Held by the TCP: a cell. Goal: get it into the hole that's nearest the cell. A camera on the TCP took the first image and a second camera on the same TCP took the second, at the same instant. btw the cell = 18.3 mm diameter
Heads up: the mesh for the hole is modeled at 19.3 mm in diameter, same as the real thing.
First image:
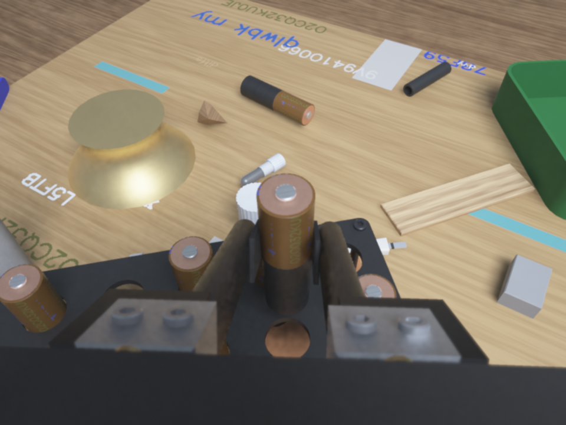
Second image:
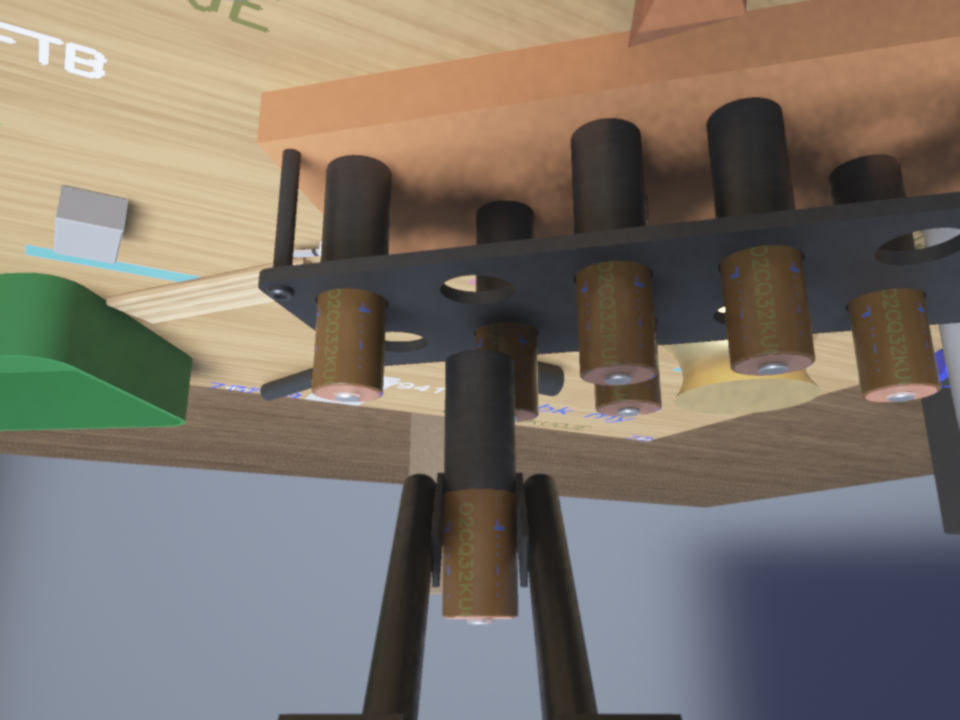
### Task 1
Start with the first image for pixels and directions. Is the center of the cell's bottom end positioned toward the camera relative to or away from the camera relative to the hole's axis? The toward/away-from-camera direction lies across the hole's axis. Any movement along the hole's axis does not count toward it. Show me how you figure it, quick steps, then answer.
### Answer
The first image: tip at (287, 295), hole at (287, 338)
The second image: tip at (479, 360), hole at (477, 290)
Let g be the gap along the axis, d the offset away from the first image's camera, and s the offset to the right in the first image
s ≈ 0.0 mm
In the first image it looks 17.3 mm out along the axis: 0.42 g + 0.91 d = 17.3
In the second image it looks 18.5 mm out along the axis: 0.92 g + 0.38 d + 0.02 s = 18.5
Solving: g = 15.1 mm, d = 12.0 mm
Final answer: away
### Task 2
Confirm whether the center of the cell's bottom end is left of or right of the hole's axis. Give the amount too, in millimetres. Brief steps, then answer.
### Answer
Tip at (287, 295), hole at (287, 338)
Gap along the axis ≈ 15.1 mm
Pushed straight in, it lands at (287, 312)
Its miss has a component of 0.1 px left
Scale that way ≈ 2.3 px/mm
Offset = 0.1 / 2.3 = 0.0 mm
Final answer: 0.0 mm
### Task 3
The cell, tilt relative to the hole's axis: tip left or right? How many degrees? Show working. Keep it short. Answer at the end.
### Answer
Tip at (287, 295)
50 mm back along its center line: (286, 223)
If it were straight, that would be at (286, 219)
The difference has a component of 0.5 px left
At about 3.0 px/mm, that's 0.5 / 3.0 = 0.2 mm
Its tail end leans asin(0.2 / 50) = 0° that way
Final answer: 0°
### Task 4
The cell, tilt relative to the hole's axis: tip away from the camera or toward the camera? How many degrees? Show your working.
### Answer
Tip at (287, 295)
50 mm back along its center line: (286, 223)
If it were straight, that would be at (286, 219)
The difference has a component of 3.6 px toward the camera
At about 2.34 px/mm, that's 3.6 / 2.34 = 1.5 mm
Its tail end leans asin(1.5 / 50) = 2° that way, so its tip points away from the camera
Final answer: away, 2°
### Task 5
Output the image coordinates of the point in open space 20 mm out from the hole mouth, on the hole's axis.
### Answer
(287, 316)
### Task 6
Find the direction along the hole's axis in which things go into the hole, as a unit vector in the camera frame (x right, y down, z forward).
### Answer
[0.01, 0.64, 0.77]
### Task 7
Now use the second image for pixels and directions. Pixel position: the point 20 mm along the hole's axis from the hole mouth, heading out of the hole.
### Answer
(477, 364)
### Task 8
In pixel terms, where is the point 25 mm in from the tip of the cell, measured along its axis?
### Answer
(479, 453)
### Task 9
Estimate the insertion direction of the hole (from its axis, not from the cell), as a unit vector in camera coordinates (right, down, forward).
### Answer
[0.00, -0.95, 0.30]
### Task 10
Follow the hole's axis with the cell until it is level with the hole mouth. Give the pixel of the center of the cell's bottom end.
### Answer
(479, 307)
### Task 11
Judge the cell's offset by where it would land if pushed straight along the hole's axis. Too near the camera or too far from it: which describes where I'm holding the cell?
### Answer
Too far from it.
